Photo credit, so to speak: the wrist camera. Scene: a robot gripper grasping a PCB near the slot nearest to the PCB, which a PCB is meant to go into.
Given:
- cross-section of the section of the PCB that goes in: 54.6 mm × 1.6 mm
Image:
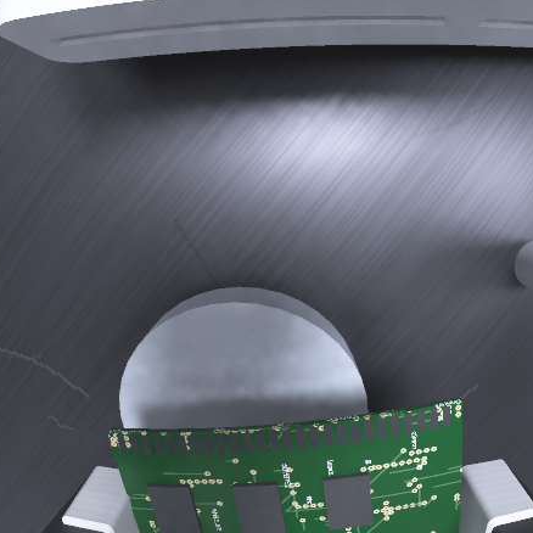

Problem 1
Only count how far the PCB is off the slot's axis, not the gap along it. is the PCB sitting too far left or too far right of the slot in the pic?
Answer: too far right
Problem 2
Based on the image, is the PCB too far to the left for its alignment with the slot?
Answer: No
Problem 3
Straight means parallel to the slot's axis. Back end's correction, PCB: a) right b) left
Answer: b
